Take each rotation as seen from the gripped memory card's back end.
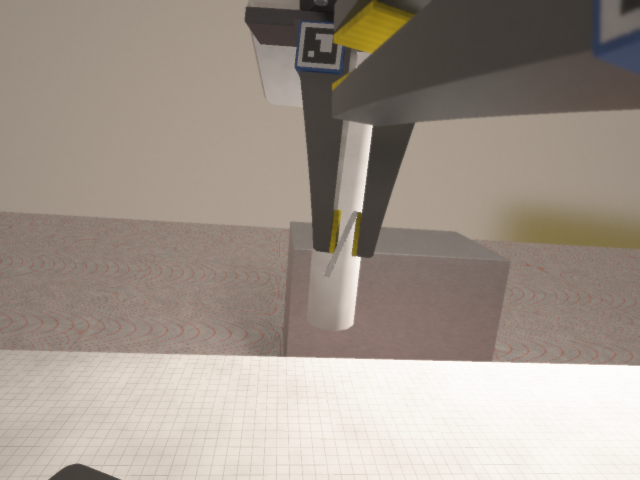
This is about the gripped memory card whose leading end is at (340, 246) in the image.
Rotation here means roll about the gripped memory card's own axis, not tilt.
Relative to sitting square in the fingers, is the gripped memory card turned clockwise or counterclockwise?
counterclockwise
